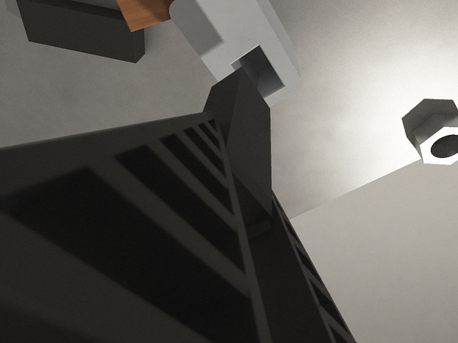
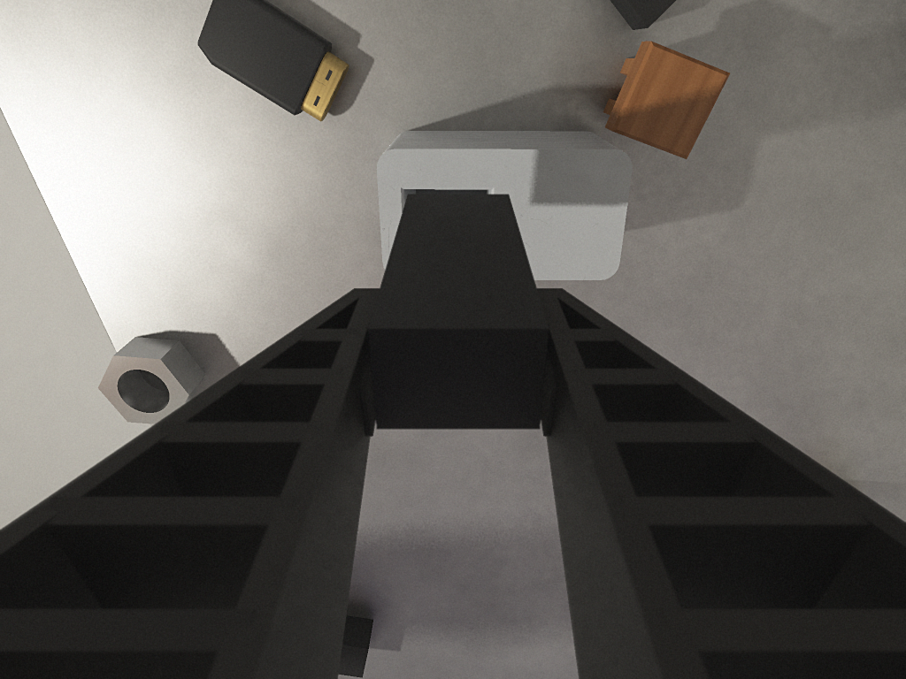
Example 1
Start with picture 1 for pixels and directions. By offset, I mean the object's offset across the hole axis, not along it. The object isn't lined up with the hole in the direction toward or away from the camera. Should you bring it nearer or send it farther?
Nearer

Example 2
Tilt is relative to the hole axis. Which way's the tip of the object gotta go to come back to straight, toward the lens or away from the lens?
Toward

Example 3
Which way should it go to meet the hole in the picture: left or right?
Right
